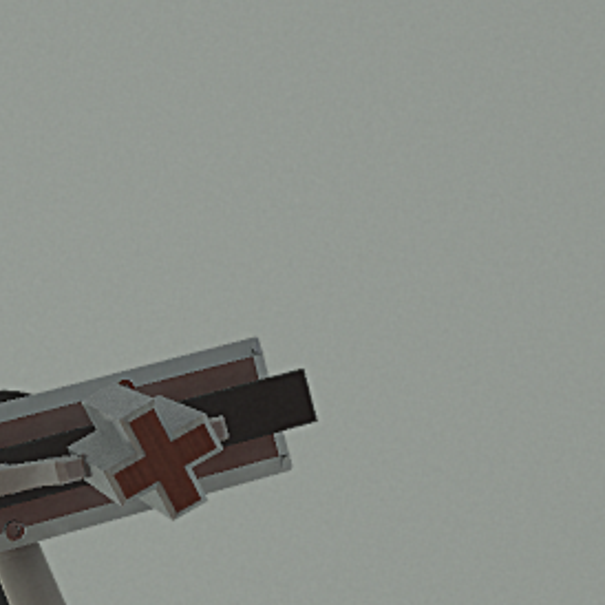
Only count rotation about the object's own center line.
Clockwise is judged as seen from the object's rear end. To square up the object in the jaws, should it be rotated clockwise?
no
